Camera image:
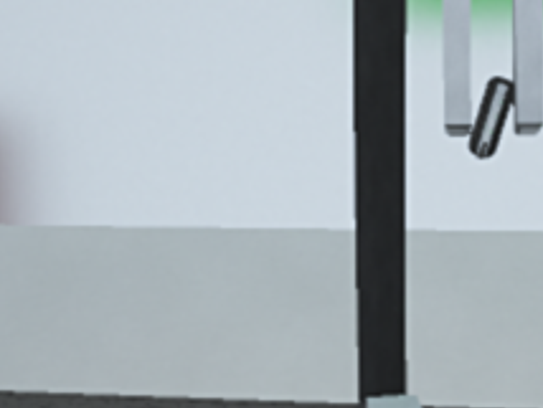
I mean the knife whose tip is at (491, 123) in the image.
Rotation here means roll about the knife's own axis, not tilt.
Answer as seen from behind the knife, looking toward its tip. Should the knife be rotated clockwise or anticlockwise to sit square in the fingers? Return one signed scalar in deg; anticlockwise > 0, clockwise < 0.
-18
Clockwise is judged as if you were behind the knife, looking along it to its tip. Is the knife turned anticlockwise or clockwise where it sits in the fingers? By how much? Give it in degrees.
anticlockwise, 18°
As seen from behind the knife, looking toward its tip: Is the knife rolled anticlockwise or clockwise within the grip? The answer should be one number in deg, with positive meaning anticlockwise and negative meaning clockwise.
18
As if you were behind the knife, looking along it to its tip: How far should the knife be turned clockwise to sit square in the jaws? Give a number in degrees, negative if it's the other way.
18
